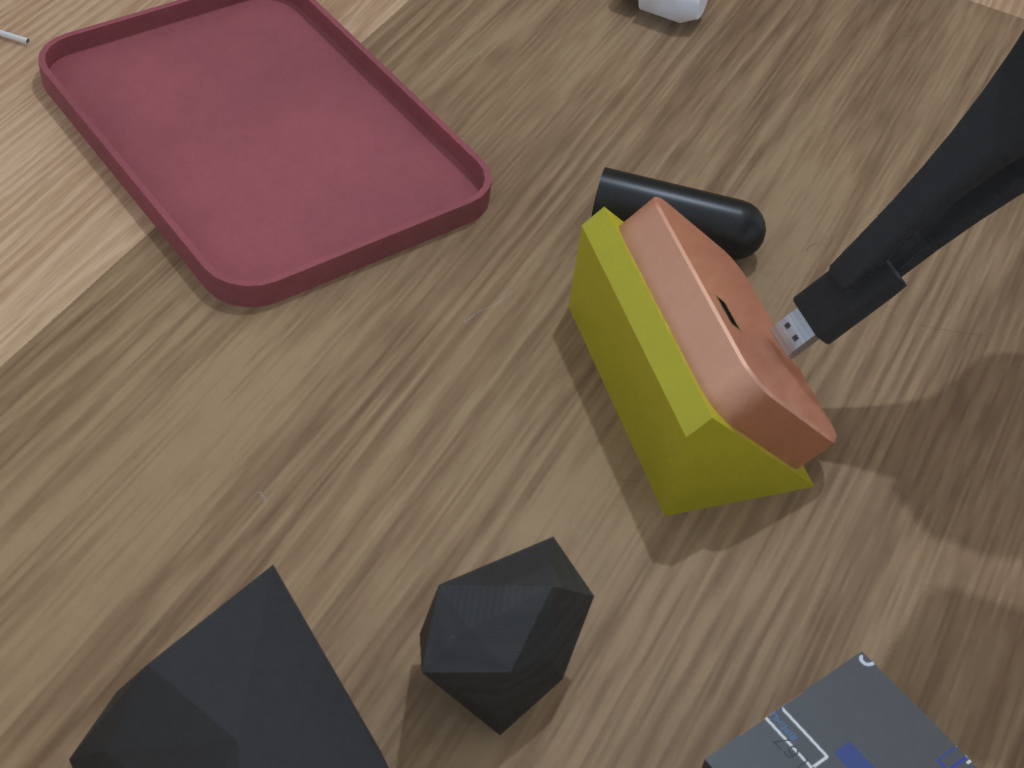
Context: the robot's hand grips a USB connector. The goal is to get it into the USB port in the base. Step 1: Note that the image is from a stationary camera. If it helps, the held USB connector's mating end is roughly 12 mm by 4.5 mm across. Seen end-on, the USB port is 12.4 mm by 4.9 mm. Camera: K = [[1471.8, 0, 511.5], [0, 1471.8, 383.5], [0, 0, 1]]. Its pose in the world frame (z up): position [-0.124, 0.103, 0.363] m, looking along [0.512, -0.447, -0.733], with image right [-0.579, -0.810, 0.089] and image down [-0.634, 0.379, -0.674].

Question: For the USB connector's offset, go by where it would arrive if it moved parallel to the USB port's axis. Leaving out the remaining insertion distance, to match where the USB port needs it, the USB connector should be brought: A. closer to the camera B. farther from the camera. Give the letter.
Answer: A

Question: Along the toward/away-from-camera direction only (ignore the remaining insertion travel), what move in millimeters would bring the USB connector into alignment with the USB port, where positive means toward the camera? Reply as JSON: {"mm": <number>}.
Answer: {"mm": 23.7}

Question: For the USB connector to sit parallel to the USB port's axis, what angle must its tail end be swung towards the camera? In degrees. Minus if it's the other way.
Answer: 0

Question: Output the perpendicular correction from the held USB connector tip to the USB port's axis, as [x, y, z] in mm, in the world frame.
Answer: [6.5, 20.0, 21.0]

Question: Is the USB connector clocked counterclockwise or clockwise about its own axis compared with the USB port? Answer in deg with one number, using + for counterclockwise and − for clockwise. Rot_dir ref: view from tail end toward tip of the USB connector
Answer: 9

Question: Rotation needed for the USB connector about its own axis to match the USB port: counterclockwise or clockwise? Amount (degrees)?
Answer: clockwise, 9 degrees

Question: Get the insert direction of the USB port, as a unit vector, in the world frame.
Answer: [0.22, 0.67, -0.71]

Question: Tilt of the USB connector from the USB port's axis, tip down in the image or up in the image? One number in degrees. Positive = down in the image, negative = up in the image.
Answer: 0

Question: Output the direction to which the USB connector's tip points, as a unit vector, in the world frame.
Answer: [0.22, 0.67, -0.71]
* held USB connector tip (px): [780, 344]
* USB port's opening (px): [728, 312]
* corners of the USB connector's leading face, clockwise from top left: [768, 328], [774, 332], [792, 359], [786, 356]
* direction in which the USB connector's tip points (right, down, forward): [-0.74, 0.59, 0.33]
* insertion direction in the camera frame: [-0.74, 0.59, 0.33]
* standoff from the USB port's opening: 2.6 mm
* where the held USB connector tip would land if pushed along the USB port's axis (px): [774, 348]
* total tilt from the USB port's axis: 0 degrees
